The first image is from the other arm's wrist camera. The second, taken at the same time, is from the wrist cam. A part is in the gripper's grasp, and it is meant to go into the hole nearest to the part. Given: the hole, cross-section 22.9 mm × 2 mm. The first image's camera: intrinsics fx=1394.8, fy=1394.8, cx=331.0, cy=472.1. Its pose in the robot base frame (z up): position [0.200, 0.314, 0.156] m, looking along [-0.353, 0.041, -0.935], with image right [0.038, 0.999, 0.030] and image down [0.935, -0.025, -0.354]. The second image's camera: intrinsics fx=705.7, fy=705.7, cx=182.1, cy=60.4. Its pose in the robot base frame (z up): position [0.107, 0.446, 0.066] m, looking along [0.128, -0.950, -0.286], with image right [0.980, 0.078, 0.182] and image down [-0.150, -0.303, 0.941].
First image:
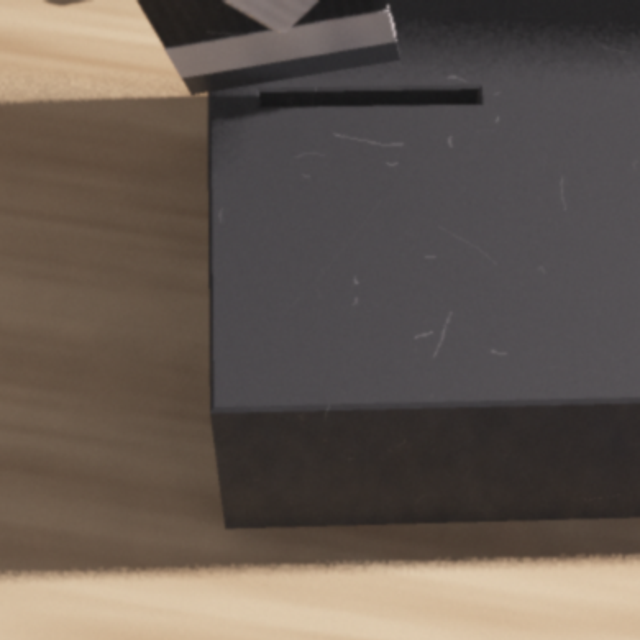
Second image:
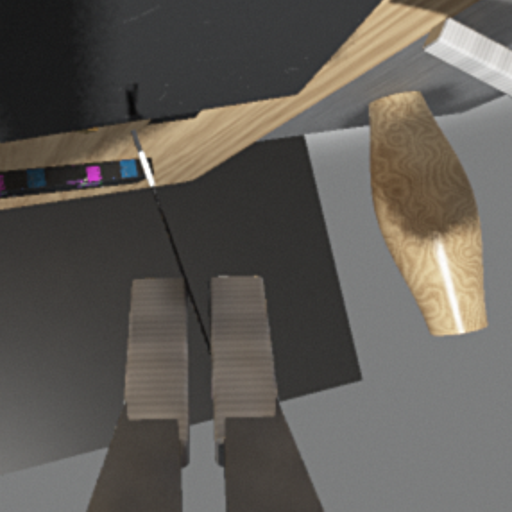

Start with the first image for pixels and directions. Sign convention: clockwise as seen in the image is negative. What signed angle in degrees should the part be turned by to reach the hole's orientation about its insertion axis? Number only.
-2.9
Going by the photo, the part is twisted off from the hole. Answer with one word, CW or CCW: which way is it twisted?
CCW
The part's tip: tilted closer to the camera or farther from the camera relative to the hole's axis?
Farther
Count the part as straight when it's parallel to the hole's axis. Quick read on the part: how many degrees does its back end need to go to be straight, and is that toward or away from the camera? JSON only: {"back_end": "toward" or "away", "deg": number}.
{"back_end": "away", "deg": 11.4}
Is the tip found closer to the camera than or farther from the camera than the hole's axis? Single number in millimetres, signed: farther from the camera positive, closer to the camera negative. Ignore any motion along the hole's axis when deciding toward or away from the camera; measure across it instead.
0
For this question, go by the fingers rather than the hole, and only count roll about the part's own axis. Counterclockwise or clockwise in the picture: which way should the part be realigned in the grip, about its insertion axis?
counterclockwise
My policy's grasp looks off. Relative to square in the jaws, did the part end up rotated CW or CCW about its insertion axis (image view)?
CW
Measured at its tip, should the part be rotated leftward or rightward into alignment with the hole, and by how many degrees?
Leftward, 10.2°
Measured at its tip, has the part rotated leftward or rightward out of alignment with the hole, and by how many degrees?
Rightward, 10.2°
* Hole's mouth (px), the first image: (370, 96)
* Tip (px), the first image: (294, 74)
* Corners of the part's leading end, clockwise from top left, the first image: (192, 88), (397, 53), (398, 60), (193, 95)
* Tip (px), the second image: (132, 130)
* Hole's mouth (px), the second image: (131, 101)
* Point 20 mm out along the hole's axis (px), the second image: (150, 215)
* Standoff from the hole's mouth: 3 mm
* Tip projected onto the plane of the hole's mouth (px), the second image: (129, 112)
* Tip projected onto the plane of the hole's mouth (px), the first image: (294, 95)
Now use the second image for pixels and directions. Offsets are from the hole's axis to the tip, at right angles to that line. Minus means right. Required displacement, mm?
-1 mm
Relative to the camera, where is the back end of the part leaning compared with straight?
Away from the camera
